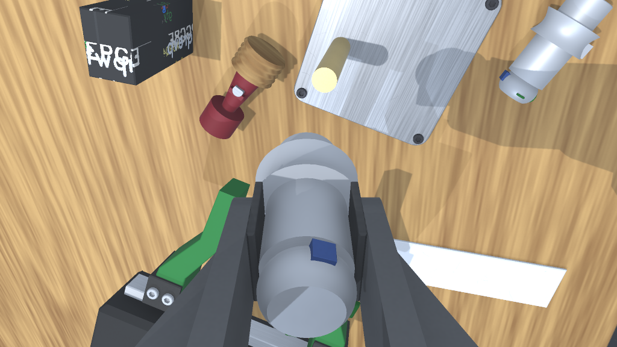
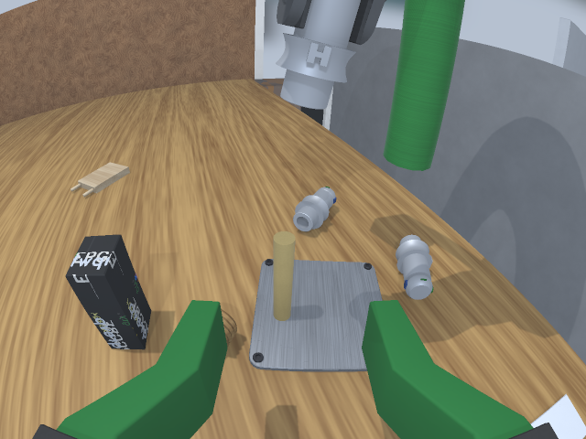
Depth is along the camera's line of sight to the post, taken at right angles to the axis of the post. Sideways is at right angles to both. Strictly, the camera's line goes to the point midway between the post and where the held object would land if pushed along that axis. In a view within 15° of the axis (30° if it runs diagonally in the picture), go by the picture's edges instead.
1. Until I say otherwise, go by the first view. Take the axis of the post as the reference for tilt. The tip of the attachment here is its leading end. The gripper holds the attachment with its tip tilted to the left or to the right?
The tip is tilted to the left.
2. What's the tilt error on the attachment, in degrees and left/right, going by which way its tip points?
11° left
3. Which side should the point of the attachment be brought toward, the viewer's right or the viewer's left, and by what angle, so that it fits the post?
The viewer's right, 11°
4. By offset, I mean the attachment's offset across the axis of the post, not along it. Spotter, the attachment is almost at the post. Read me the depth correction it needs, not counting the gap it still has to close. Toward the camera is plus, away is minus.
+1.0 mm
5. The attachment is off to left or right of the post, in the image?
Right
